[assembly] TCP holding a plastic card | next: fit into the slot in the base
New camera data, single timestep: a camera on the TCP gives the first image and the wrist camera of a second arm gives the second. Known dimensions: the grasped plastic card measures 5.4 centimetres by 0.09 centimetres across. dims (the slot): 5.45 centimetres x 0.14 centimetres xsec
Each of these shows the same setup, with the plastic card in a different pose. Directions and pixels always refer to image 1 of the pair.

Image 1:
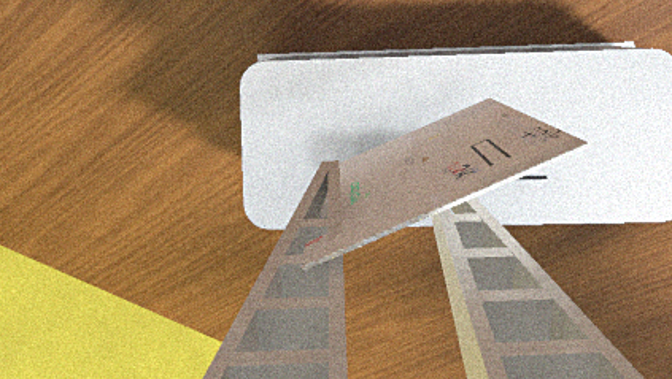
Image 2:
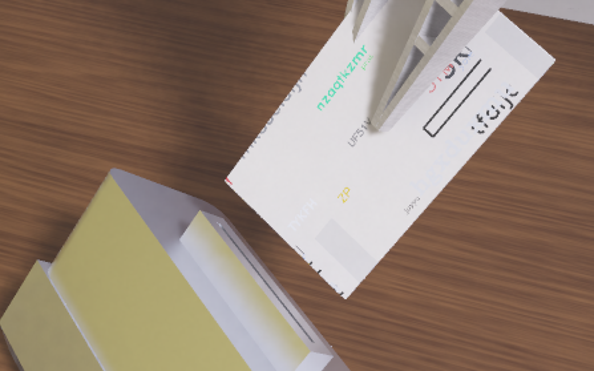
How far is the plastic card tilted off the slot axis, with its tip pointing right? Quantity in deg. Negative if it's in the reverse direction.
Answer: -2
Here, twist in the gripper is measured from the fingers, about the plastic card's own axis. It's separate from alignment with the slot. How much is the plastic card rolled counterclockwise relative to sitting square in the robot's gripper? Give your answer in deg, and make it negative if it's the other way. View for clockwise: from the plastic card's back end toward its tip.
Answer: 22
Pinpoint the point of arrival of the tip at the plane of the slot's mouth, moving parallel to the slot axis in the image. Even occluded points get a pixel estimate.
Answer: x=405, y=131
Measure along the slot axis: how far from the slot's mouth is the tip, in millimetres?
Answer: 7 mm

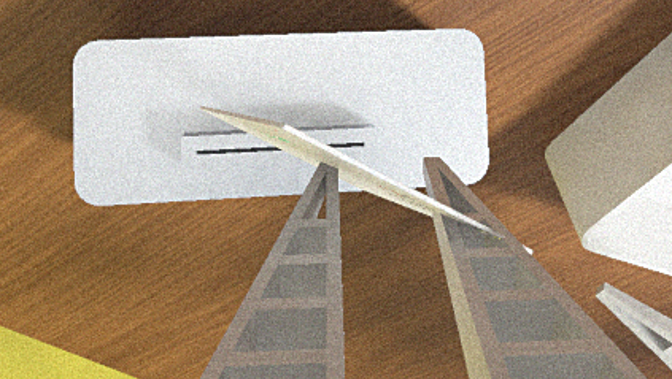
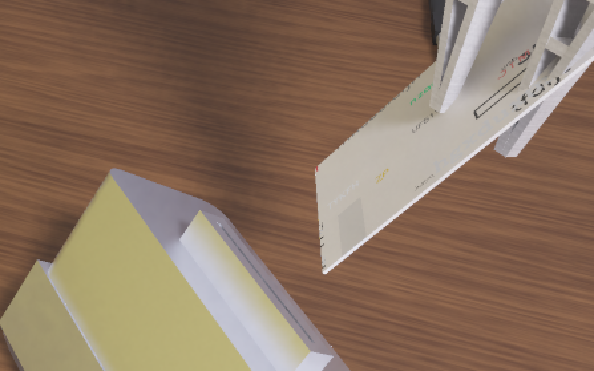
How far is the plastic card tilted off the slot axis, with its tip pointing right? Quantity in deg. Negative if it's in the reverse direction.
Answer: -14
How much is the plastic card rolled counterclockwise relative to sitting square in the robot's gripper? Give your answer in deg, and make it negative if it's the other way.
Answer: -29
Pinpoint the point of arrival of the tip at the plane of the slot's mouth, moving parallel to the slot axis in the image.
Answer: x=280, y=138
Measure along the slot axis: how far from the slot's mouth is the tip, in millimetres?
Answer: 24 mm

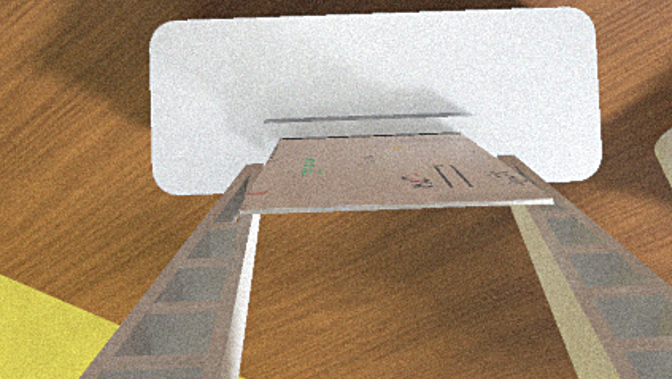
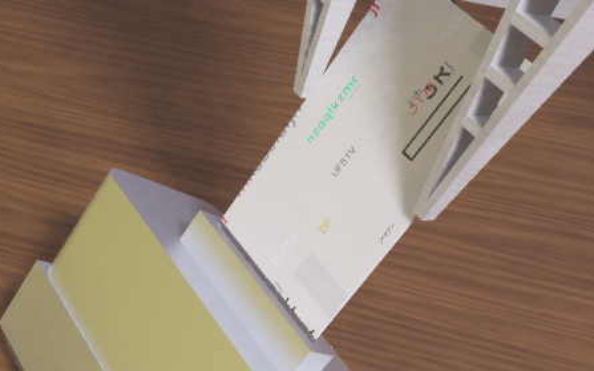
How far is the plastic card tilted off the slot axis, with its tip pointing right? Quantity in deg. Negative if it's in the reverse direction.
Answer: 0
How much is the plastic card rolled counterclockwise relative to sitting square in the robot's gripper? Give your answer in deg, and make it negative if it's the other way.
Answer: 0
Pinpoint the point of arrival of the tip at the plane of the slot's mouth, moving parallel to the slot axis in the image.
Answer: x=370, y=137
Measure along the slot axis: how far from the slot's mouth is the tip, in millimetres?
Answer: 1 mm

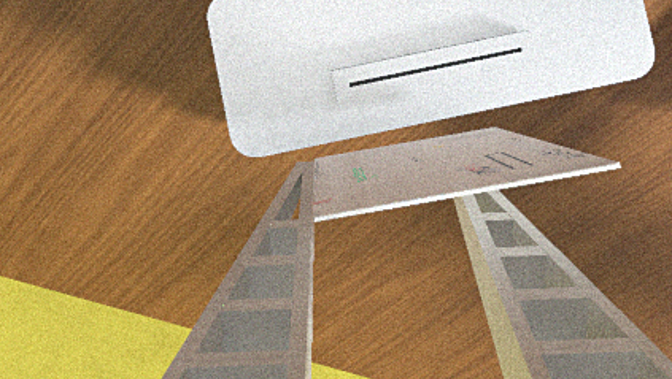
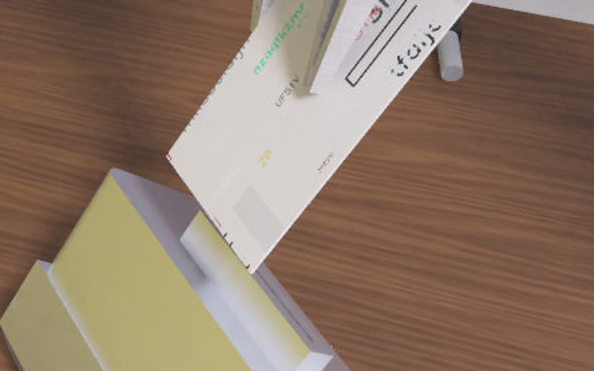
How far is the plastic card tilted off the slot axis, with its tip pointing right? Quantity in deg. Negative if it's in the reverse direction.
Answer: -1
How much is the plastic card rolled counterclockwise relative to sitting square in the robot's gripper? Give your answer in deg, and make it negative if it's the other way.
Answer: 8
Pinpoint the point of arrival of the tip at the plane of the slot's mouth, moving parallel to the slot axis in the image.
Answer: x=402, y=141
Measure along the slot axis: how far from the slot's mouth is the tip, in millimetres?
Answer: 7 mm

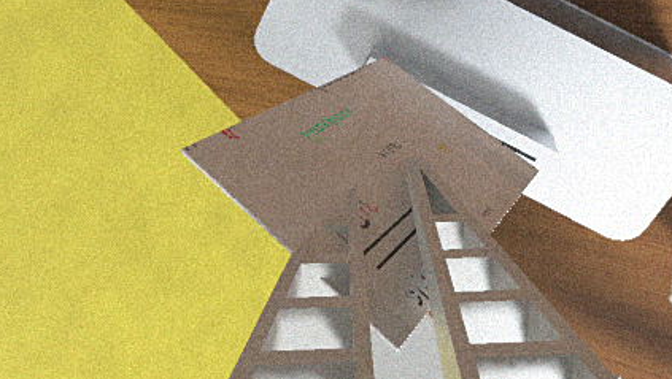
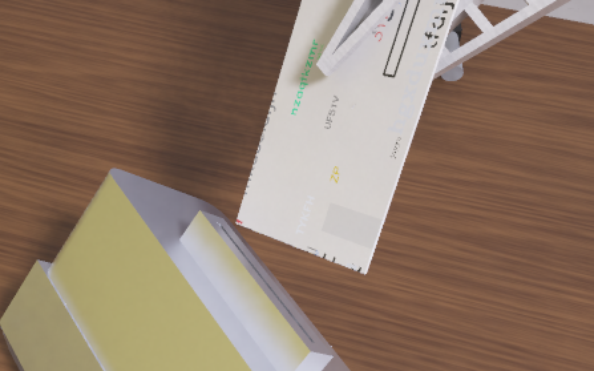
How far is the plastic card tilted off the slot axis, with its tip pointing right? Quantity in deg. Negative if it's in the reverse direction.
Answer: 22
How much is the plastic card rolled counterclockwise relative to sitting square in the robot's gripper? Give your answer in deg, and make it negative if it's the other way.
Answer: -30
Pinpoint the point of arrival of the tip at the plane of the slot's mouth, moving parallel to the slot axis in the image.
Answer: x=457, y=95
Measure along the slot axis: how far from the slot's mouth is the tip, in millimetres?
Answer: 12 mm

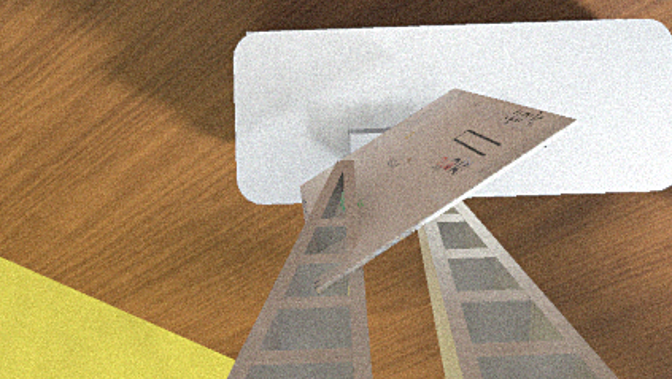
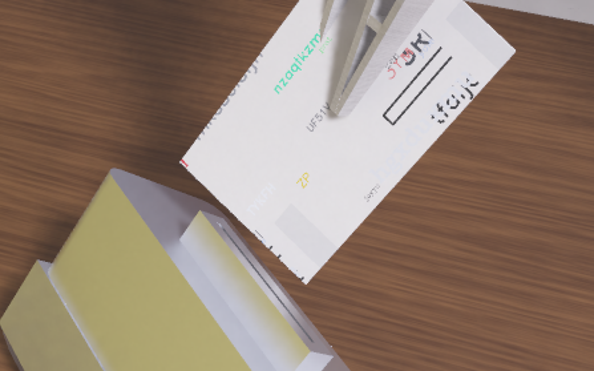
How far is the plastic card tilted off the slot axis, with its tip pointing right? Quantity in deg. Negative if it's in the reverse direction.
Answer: -5
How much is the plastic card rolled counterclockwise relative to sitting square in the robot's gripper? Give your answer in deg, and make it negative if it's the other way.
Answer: 30
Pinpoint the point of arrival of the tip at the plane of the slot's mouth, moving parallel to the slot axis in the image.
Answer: x=377, y=135
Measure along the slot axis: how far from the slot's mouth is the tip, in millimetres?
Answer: 4 mm
